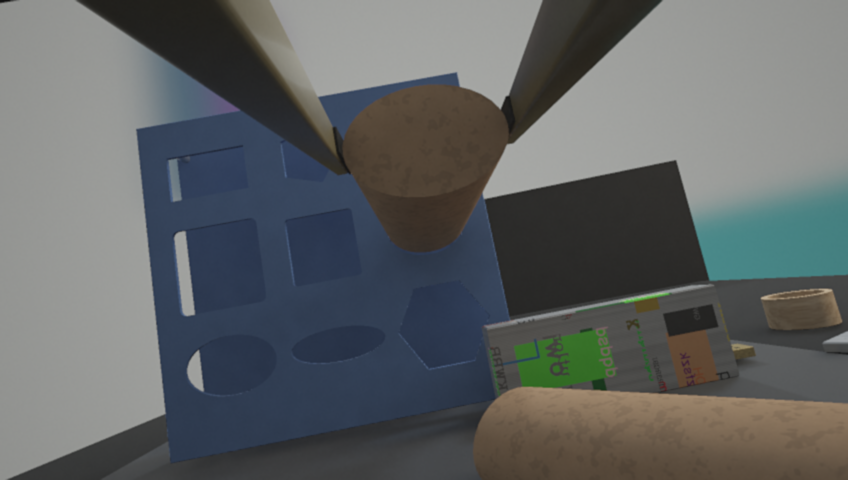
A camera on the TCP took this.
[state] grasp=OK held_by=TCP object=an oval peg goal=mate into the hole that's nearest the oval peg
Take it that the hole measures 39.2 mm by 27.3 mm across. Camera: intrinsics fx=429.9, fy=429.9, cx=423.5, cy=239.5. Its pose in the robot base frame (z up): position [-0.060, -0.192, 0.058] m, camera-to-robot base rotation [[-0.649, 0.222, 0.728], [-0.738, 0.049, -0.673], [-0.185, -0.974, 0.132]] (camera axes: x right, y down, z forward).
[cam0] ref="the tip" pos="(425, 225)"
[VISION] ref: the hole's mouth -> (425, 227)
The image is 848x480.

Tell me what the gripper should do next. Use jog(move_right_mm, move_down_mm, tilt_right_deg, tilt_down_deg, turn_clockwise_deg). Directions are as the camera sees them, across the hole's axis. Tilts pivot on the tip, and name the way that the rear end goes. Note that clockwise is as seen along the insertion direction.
jog(0.0, 0.1, 0, 0, 0)
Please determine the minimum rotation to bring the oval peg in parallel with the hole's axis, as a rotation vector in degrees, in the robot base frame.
[0, 0, 0]
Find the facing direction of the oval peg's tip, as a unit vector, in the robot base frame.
[0.75, -0.66, 0.00]
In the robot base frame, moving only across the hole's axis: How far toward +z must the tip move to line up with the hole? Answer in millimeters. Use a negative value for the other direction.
-0.1
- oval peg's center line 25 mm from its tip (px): (425, 215)
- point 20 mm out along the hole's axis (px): (425, 220)
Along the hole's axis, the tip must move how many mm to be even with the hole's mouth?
Unclear when looking along the axis: about 1 to 24 mm. A side view would help.
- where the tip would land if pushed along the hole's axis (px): (425, 227)
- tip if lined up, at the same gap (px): (425, 225)
